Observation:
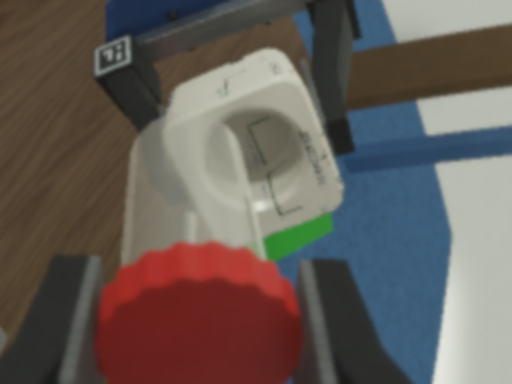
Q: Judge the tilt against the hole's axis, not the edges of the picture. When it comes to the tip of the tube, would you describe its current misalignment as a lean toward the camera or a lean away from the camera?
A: Toward
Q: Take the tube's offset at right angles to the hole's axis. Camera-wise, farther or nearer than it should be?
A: Nearer
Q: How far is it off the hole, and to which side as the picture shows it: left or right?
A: 18.7 mm to the left
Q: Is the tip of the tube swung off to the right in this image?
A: No.
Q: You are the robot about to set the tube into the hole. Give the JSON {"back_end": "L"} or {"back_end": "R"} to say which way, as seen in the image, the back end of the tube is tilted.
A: {"back_end": "R"}
